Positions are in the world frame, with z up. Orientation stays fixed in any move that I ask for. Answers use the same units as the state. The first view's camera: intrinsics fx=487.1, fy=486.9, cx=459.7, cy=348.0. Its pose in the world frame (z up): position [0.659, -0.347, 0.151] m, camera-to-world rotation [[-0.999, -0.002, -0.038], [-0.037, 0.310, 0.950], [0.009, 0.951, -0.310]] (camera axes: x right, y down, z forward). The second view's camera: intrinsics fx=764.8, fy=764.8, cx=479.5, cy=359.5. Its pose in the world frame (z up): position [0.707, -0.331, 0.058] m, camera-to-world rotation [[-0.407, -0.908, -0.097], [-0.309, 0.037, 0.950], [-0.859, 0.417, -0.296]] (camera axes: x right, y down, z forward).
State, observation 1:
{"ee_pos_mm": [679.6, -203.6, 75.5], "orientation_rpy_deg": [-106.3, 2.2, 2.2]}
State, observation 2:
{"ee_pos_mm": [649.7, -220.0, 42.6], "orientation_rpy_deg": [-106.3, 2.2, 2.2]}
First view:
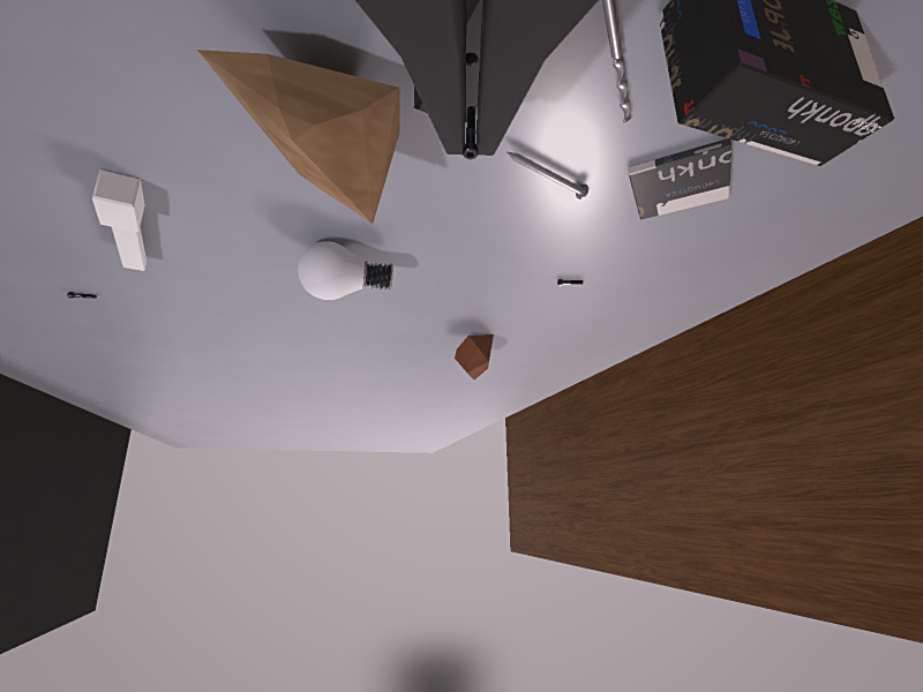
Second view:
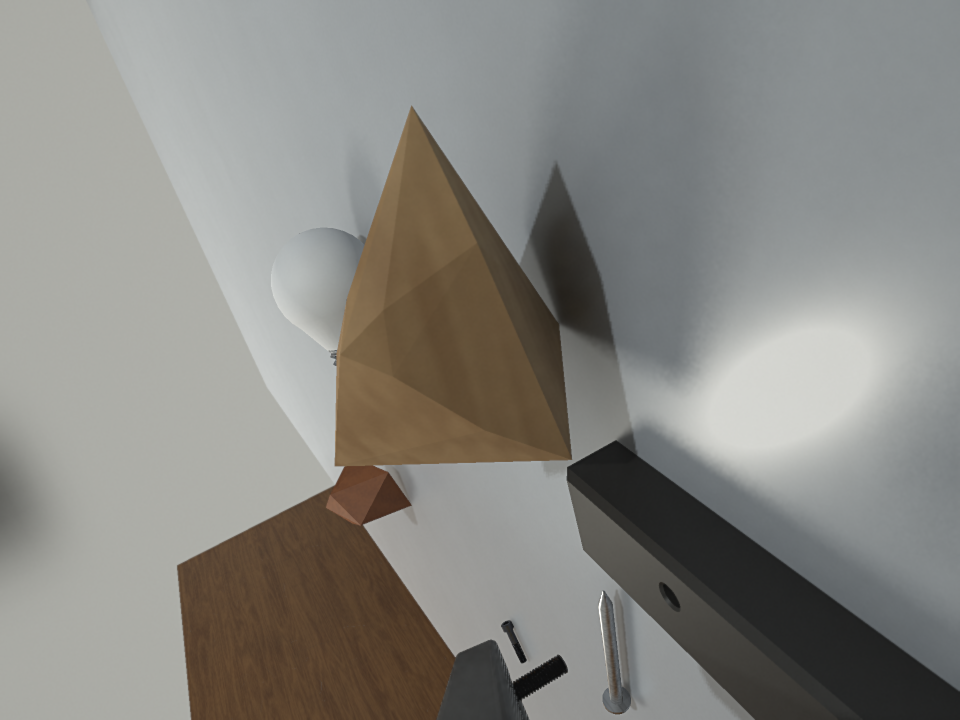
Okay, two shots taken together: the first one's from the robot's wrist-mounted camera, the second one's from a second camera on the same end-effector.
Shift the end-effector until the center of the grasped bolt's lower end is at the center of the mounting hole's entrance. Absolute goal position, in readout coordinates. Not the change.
[649.7, -220.7, 22.8]
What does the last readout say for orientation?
[-106.3, 2.2, 2.2]
